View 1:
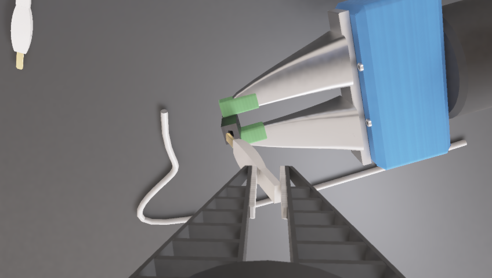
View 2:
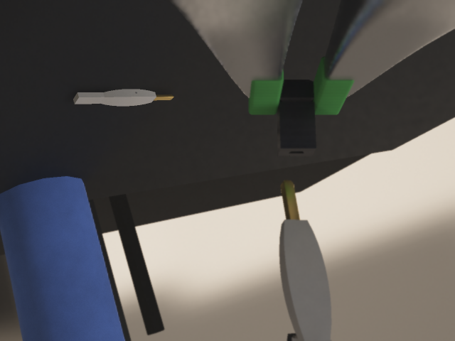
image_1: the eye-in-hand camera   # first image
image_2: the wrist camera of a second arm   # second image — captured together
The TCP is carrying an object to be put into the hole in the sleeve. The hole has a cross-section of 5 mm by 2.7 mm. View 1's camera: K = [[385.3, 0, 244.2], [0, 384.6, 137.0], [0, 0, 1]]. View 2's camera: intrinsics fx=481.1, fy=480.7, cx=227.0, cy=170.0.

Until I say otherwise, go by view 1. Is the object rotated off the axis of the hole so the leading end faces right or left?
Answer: left

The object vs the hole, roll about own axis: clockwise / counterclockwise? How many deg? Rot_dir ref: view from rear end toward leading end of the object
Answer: Unclear from this view: somewhere between 31° clockwise and 1° clockwise. A closer look or another angle would help.

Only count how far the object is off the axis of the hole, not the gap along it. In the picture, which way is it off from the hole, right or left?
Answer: left

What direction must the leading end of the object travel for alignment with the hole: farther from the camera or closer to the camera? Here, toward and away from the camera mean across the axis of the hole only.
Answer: farther

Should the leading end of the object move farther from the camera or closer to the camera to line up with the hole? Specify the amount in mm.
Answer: 2.6 mm farther

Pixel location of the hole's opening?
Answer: [231, 134]

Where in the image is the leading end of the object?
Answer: [227, 135]

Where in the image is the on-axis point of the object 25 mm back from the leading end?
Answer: [243, 153]

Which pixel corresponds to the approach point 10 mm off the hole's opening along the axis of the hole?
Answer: [230, 140]

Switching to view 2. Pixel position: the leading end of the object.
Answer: [287, 181]

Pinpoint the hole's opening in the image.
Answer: [296, 152]

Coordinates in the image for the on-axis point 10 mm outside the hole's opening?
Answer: [297, 182]

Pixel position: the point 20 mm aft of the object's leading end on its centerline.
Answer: [297, 238]

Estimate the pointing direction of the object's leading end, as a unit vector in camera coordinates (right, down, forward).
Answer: [-0.08, -0.84, 0.54]

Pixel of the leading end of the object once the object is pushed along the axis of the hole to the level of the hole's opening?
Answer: [286, 153]

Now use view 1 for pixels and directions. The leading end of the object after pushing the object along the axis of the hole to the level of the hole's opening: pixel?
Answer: [227, 129]

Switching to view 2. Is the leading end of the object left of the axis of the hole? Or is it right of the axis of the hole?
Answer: left

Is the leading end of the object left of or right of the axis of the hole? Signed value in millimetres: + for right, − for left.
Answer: -3.3

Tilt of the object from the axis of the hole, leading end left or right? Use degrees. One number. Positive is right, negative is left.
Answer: -7

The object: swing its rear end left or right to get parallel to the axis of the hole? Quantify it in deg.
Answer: 7° left

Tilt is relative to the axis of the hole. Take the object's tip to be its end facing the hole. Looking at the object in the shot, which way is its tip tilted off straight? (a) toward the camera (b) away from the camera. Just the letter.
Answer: b

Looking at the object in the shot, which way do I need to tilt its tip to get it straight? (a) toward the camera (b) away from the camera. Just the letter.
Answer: a
